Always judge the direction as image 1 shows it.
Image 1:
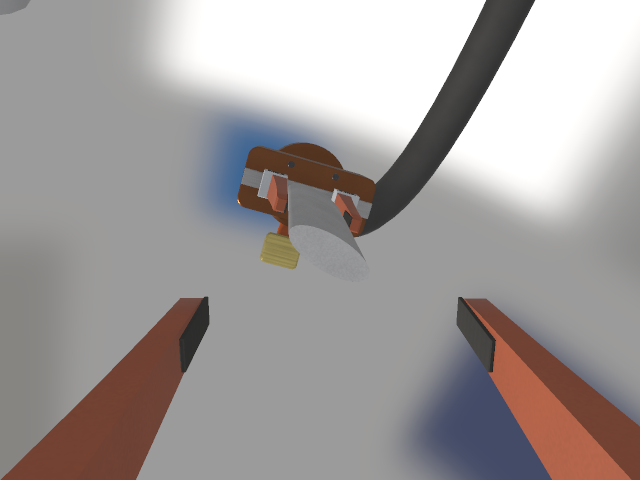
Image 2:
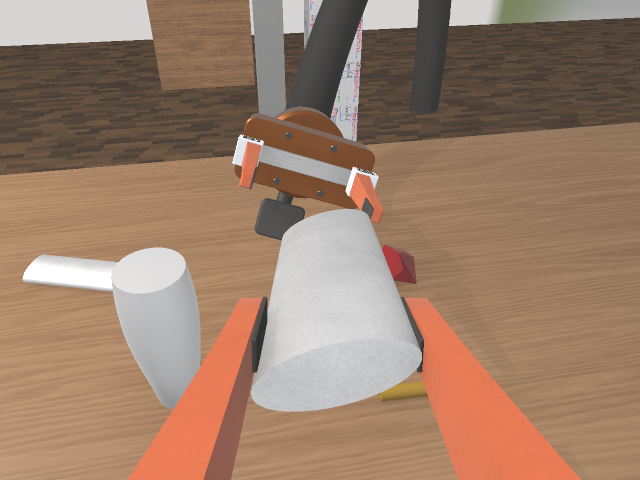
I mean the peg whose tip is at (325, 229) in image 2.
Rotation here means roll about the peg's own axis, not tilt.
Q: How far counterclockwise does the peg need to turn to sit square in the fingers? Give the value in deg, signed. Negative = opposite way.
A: 16.5
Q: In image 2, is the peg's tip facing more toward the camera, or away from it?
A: Away
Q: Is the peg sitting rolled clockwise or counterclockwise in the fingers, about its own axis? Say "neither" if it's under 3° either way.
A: Clockwise
